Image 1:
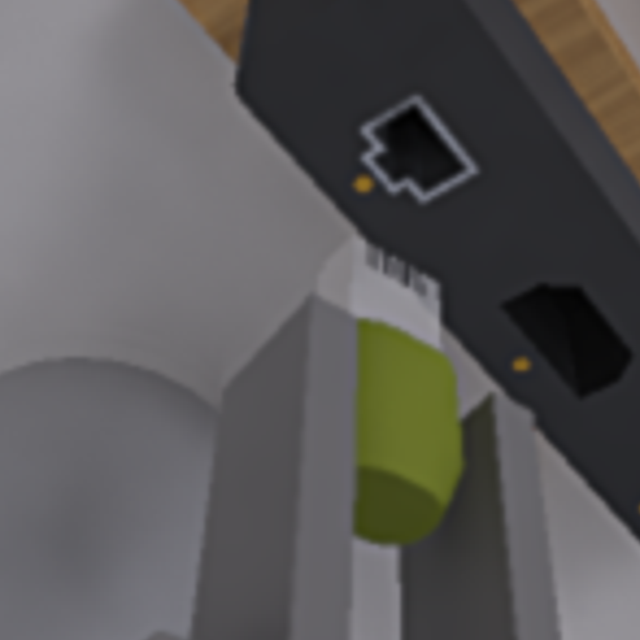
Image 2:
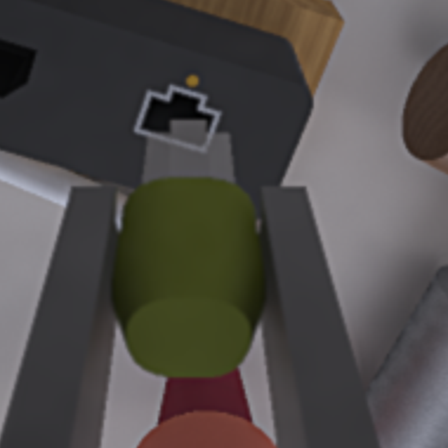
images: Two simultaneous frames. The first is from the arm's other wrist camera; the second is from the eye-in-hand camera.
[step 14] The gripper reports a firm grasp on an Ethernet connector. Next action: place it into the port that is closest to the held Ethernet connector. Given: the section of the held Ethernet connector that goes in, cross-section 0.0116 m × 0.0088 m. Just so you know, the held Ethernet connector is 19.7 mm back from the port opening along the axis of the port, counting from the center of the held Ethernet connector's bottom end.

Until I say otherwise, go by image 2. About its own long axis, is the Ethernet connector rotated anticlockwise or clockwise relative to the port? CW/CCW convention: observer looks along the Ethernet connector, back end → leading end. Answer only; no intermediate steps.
Anticlockwise
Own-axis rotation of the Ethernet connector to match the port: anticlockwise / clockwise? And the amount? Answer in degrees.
18° clockwise
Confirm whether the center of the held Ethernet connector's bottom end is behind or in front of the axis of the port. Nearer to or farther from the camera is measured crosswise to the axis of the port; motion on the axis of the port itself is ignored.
In front
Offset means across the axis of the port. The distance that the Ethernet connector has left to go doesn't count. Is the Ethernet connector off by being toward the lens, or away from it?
Toward the lens, 5.9 mm.
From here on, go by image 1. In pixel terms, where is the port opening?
(419, 150)
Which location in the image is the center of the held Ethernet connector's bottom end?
(378, 276)
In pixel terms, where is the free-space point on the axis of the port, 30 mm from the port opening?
(427, 313)
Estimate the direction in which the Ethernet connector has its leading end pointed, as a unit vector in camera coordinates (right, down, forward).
[0.00, -0.65, 0.76]
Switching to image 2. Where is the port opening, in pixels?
(177, 122)
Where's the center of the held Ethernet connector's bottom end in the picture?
(188, 153)
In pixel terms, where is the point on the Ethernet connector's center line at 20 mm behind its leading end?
(188, 247)
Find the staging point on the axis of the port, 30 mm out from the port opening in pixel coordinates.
(173, 236)
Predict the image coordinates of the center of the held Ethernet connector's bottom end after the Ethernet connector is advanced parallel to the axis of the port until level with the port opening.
(188, 91)
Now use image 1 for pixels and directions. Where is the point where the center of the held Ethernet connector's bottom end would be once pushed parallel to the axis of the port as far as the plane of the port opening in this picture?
(378, 174)
